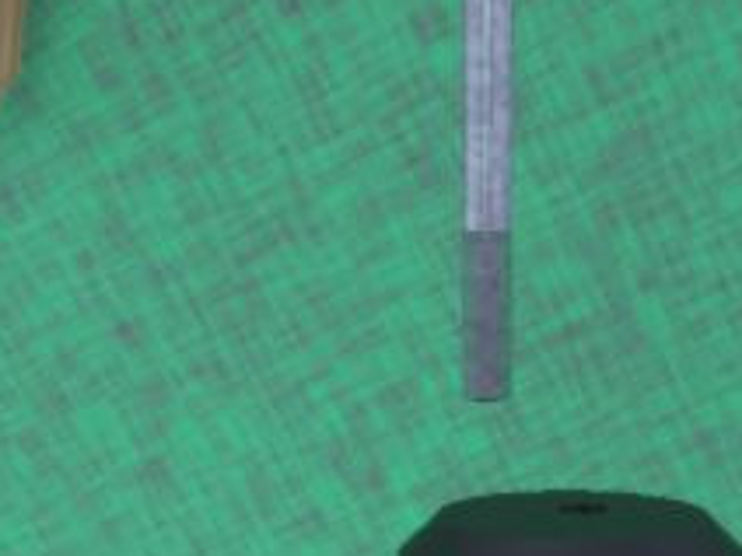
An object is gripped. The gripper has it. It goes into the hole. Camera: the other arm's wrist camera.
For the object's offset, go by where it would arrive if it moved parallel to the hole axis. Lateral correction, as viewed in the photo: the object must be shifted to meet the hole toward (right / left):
Right

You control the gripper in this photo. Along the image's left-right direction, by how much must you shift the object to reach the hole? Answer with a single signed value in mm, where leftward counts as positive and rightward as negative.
-6.1 mm

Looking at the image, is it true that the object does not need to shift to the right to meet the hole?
No

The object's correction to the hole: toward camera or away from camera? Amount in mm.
Toward camera, 1.8 mm.

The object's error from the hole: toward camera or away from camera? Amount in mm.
Away from camera, 1.8 mm.
